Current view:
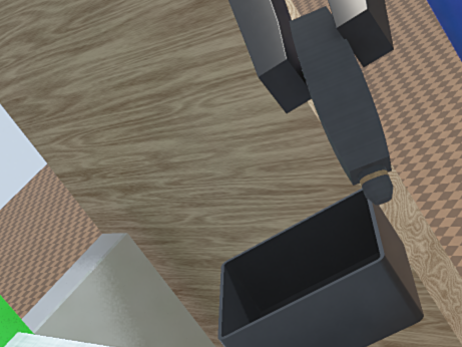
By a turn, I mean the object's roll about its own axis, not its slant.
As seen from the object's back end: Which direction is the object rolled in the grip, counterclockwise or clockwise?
Counterclockwise
